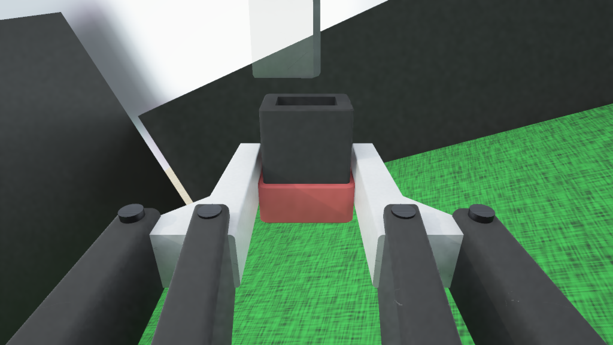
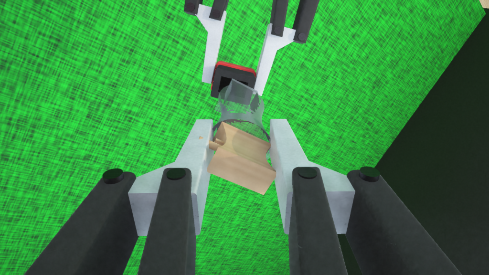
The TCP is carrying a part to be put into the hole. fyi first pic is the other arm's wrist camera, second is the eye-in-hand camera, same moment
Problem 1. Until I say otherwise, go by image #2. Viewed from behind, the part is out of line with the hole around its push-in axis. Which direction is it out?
Clockwise
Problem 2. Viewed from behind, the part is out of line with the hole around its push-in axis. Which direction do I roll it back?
Counterclockwise
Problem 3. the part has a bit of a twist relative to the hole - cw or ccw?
cw
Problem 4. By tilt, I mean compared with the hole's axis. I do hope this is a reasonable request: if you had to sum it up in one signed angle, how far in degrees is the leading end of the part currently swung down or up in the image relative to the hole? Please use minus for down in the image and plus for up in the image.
+7°
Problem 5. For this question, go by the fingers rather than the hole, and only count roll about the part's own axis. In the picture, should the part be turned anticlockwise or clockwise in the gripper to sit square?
anticlockwise
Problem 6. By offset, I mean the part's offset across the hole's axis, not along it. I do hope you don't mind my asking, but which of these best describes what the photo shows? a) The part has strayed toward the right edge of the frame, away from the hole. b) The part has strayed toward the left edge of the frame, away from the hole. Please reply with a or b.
a
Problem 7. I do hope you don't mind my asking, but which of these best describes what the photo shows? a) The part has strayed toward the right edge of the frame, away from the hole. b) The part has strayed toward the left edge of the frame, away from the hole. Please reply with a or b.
a
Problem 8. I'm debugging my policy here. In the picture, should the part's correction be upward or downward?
Upward
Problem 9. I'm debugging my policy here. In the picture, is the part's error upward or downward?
Downward
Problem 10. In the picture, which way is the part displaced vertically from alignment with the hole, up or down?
Down
